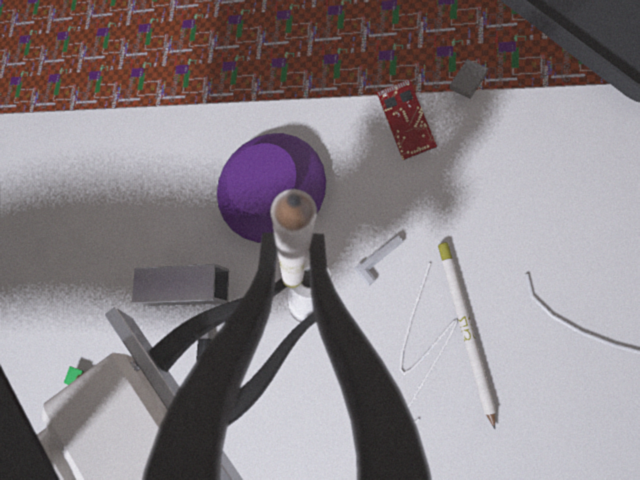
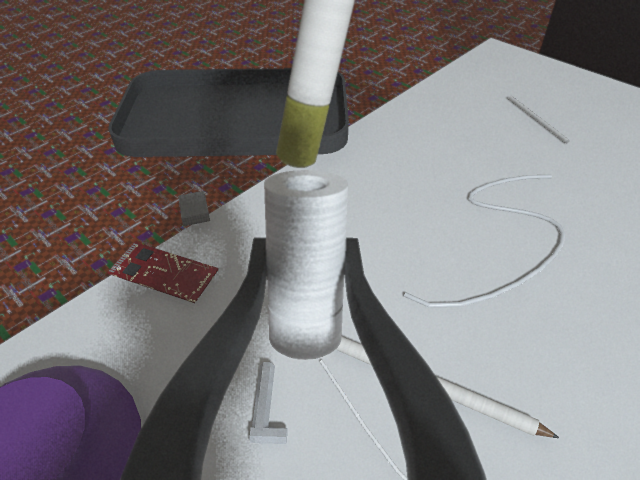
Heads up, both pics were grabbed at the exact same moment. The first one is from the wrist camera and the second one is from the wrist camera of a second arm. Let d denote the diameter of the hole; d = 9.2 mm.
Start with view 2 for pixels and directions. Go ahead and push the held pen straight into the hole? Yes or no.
No. Tilt the held pen's rear end 11° to the left and 9° further from the camera, pivoting on its leading end. Shift the held pen 2.4 mm to the right and 8.1 mm further from the camera. Then slide it straight in.
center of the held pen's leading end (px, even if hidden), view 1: (292, 278)
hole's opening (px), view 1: (309, 277)
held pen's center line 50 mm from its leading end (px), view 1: (292, 264)
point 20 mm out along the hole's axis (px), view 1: (311, 261)
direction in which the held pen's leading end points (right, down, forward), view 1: [-0.06, 0.17, 0.98]
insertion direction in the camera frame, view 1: [-0.05, 0.42, 0.91]
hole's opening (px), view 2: (306, 182)
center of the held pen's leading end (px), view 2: (295, 160)
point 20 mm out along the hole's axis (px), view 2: (306, 93)
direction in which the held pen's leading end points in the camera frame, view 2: [-0.22, 0.81, 0.55]
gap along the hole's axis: 7.7 mm
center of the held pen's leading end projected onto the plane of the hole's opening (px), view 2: (295, 195)
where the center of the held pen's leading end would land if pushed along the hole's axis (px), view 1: (292, 284)
